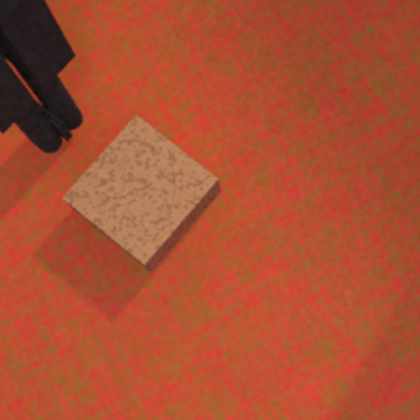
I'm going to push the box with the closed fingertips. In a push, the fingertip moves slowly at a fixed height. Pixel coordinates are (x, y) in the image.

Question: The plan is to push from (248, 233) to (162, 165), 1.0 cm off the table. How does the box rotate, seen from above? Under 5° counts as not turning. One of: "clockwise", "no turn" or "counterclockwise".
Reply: counterclockwise
